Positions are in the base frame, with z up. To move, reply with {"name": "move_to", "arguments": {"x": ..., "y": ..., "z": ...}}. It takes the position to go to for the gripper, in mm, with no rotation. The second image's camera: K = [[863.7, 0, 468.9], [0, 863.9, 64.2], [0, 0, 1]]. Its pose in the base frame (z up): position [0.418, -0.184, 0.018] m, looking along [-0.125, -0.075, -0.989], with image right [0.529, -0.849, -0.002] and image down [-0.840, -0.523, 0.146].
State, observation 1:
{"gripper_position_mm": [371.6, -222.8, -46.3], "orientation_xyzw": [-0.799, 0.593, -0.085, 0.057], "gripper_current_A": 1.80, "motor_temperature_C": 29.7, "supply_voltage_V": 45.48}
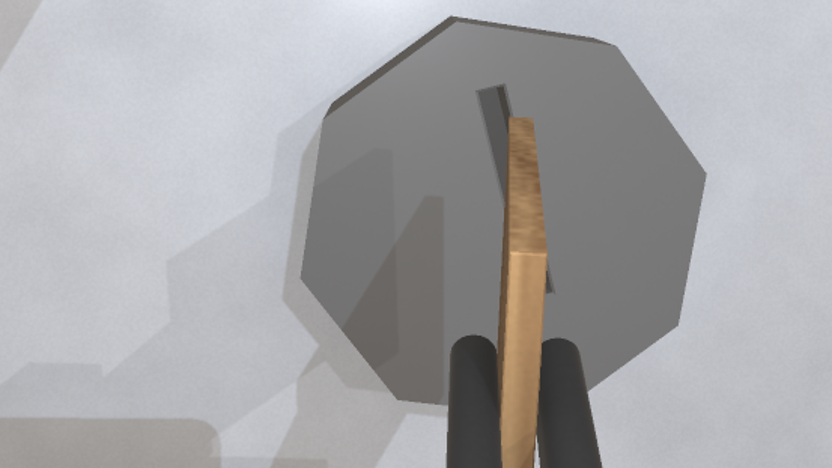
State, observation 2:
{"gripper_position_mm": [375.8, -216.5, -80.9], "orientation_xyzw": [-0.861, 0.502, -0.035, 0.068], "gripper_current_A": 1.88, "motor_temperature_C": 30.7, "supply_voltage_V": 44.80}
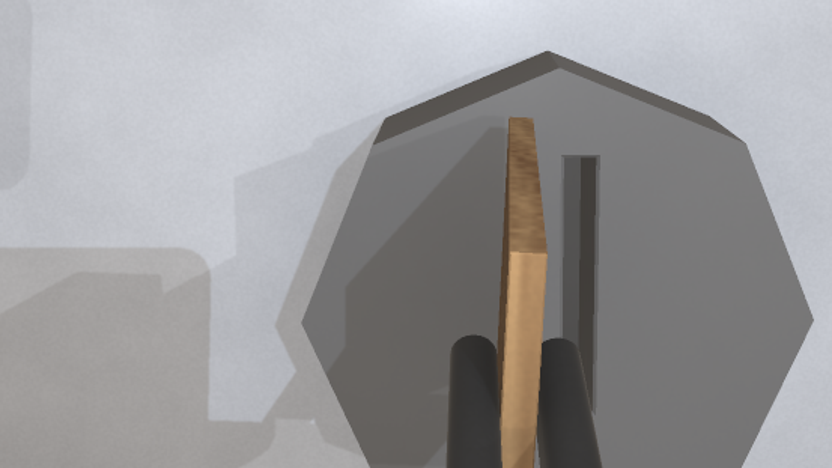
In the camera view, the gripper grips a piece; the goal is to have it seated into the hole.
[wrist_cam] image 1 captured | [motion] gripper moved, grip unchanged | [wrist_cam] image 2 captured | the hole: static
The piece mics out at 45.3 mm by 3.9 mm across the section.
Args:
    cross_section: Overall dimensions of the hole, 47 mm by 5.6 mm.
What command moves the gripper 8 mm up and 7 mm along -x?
{"name": "move_to", "arguments": {"x": 368.8, "y": -216.5, "z": -72.9}}

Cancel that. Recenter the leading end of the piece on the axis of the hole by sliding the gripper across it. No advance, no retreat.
{"name": "move_to", "arguments": {"x": 373.9, "y": -231.5, "z": -80.9}}

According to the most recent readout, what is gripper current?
1.88 A

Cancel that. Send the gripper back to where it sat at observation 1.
{"name": "move_to", "arguments": {"x": 371.6, "y": -222.8, "z": -46.3}}
